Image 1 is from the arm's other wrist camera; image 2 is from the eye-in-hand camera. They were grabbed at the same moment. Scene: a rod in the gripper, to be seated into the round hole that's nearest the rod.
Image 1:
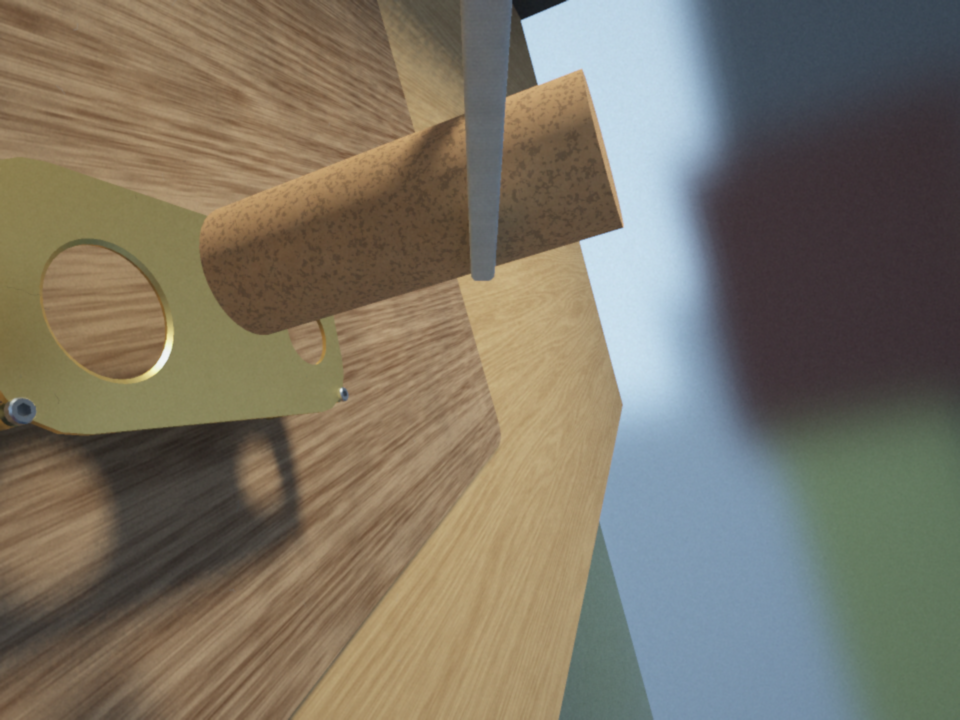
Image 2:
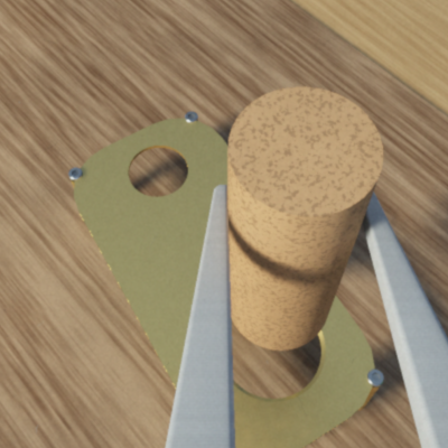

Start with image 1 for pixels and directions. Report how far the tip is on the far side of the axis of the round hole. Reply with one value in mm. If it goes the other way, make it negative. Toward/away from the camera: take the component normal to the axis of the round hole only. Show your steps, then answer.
Image 1: tip at [249, 271], round hole at [113, 311]
Image 2: tip at [278, 300], round hole at [271, 346]
Let g be the gap along the axis, d the offset away from image 1's camera, and s the offset downward in image 1
s ≈ 1.5 mm
In image 1 it looks 26.5 mm out along the axis: 0.7 g + 0.71 d = 26.5
In image 2 it looks -0.4 mm across the axis (right is positive): -0.9 d + 0.44 s = -0.4
Solving: g = 36.7 mm, d = 1.2 mm
Final answer: 1.2
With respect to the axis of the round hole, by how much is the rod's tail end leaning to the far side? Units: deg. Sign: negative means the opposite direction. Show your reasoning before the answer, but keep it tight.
If it were straight, the rod would be seen about 56° from end-on
It's seen about 55° from end-on
Its tail end leans 56 - 55 = 1° to the near side, so its tip points to the far side
Final answer: -1
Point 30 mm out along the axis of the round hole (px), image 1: [218, 274]
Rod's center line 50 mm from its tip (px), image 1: [464, 198]
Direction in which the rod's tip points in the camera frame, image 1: [-0.92, 0.24, 0.30]
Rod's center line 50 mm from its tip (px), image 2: [293, 216]
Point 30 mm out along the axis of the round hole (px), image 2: [277, 314]
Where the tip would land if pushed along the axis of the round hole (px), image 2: [271, 341]
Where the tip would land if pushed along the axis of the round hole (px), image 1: [120, 315]
